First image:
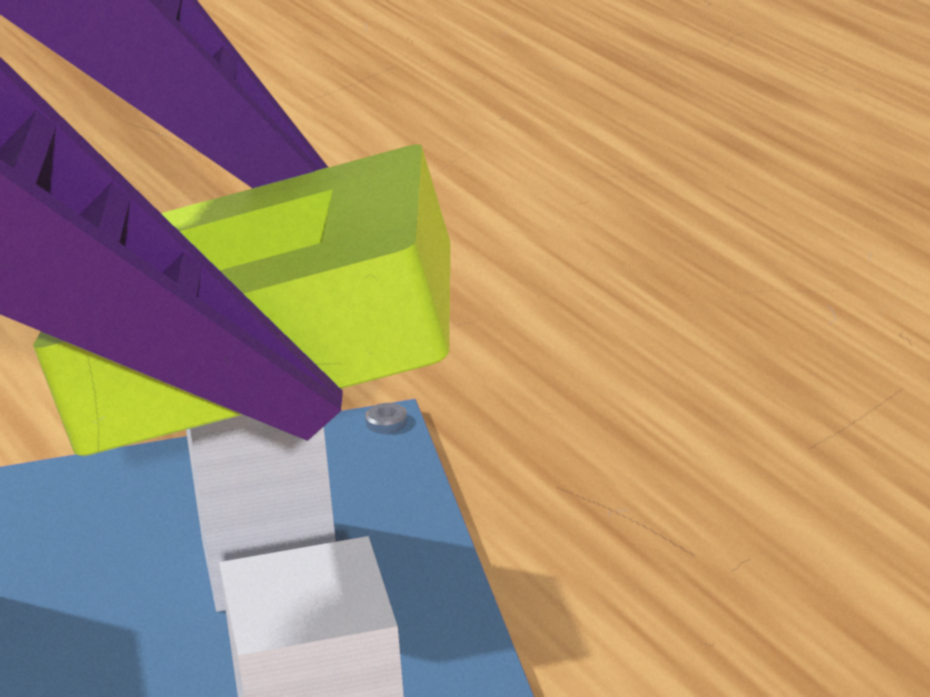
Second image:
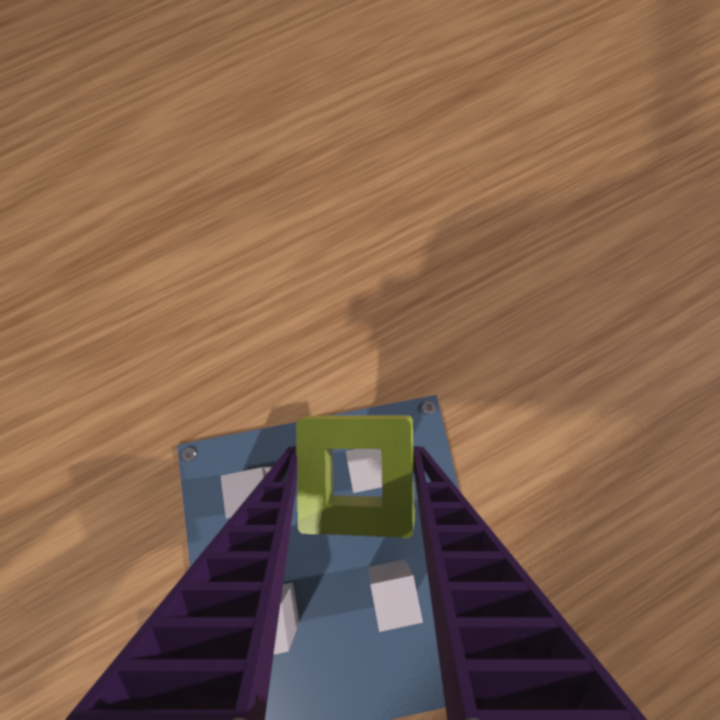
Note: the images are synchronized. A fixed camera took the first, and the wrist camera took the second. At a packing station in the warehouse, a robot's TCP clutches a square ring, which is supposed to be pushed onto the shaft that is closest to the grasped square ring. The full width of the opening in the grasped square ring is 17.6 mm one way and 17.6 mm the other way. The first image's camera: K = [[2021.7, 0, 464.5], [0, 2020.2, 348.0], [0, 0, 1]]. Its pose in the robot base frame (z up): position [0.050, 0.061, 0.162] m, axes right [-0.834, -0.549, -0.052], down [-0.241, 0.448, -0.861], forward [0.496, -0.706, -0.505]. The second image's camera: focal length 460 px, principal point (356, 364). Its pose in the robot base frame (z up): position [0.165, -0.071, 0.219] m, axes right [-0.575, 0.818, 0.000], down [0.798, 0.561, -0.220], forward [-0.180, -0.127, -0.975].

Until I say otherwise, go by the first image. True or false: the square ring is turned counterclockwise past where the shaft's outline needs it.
False
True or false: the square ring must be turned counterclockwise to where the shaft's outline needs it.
True
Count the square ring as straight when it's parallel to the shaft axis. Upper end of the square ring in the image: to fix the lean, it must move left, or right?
right
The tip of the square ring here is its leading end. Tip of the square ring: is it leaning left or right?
Right.
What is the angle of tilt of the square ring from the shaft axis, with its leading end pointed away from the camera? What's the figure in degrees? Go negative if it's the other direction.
-11.2
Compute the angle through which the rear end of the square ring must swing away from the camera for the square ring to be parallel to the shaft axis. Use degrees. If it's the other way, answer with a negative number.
-11.2
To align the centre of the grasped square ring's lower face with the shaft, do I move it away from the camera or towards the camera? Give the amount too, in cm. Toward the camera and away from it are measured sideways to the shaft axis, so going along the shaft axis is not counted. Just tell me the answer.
towards, 0.44 cm
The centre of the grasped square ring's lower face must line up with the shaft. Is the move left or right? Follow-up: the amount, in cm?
right, 0.01 cm
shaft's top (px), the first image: (305, 593)
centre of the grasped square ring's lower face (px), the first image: (275, 342)
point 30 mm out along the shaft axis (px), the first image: (277, 345)
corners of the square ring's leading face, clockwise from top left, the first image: (130, 326), (451, 239), (450, 361), (71, 461)
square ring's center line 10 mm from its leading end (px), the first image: (244, 249)
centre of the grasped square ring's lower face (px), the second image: (359, 469)
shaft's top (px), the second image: (369, 467)
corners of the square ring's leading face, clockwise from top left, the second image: (305, 415), (412, 415), (414, 525), (307, 521)
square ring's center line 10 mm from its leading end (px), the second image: (353, 476)
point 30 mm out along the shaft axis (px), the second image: (372, 467)
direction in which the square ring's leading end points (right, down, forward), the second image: [0.17, 0.00, 0.99]
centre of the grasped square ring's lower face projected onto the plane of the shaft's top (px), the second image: (358, 469)
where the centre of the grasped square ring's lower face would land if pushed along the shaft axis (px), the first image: (301, 568)
